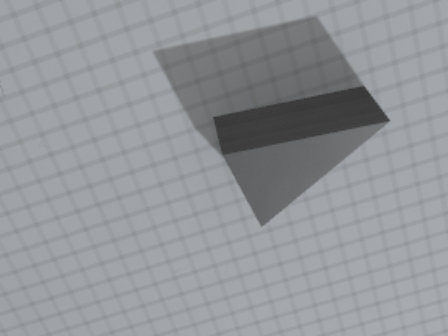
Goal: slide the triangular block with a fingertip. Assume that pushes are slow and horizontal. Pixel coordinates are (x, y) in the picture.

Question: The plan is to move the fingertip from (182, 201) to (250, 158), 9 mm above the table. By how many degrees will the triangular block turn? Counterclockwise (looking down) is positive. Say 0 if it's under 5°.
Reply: 0
